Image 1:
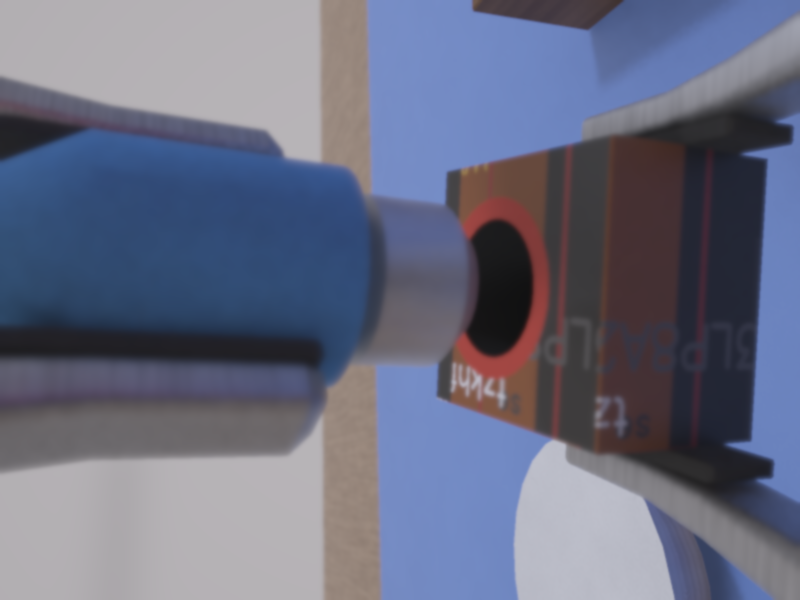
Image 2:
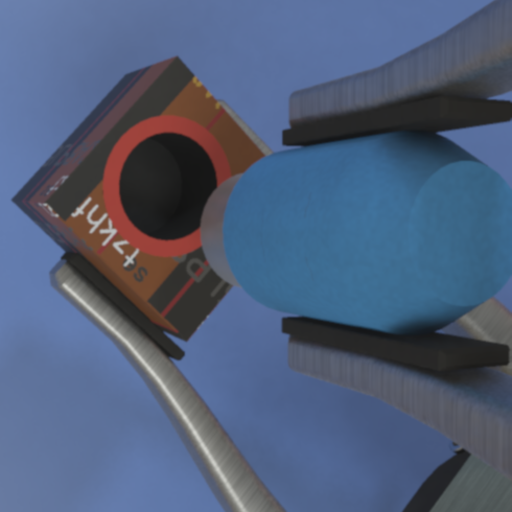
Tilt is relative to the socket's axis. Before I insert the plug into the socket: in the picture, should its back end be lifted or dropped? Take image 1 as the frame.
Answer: Dropped

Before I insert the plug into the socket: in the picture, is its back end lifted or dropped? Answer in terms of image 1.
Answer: Lifted

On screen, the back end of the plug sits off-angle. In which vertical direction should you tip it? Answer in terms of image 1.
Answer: Down

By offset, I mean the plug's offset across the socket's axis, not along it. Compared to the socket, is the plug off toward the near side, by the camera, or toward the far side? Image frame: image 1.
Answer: Toward the near side, 9.9 mm.

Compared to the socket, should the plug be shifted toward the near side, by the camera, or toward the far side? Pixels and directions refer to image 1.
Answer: Toward the far side, 9.9 mm.

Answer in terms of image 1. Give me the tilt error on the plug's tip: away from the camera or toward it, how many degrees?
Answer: Toward the camera, 2°

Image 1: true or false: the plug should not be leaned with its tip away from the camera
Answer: false

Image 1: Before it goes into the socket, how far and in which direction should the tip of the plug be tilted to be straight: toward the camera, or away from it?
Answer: 2° away from the camera
